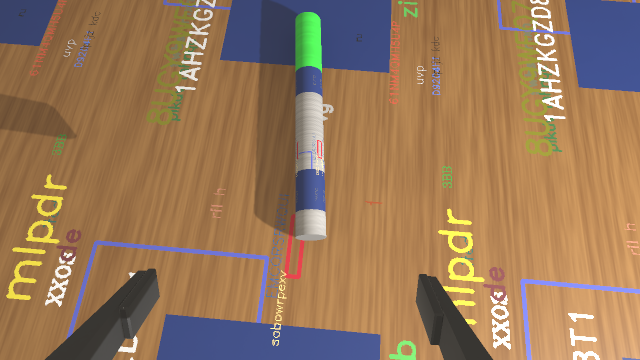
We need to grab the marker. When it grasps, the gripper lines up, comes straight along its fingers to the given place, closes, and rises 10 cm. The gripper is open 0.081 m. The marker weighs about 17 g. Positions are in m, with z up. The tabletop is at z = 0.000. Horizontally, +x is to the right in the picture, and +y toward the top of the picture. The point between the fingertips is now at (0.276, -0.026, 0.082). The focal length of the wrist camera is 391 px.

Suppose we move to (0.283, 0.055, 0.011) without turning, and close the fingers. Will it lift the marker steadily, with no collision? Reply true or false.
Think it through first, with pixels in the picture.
Open fingertips: (241, 144) and (387, 147)
Their height above the table: 0.011 m
Way in: clear.
The fingers overlap it by 0.011 m from their tips.
Width at the pads: 0.015 m
Once gripped, the pads press on it about 5° from head-on.
Weight: about 17 g
Center of mass: (309, 117)
The pads can hold that.
Answer: true
